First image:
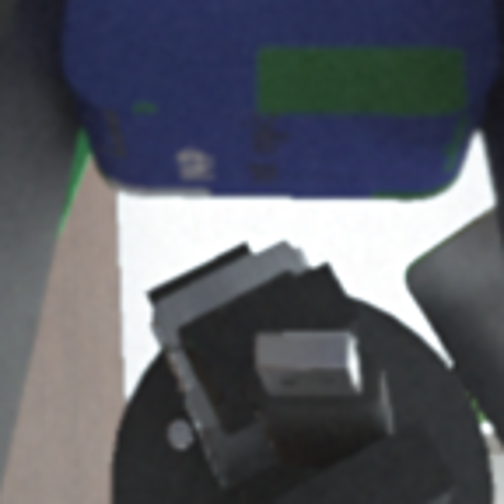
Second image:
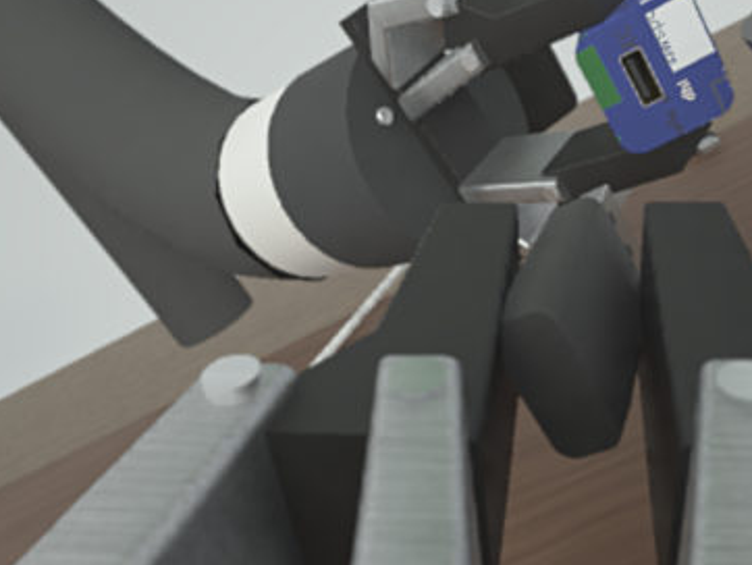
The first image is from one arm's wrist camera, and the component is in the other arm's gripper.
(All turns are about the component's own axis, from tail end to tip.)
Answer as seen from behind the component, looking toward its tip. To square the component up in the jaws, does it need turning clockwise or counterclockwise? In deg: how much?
Clockwise, 28°
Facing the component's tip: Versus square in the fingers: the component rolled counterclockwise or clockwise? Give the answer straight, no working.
Clockwise
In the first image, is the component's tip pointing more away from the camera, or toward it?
Toward
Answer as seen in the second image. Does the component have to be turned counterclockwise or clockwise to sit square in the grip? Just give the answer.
Clockwise
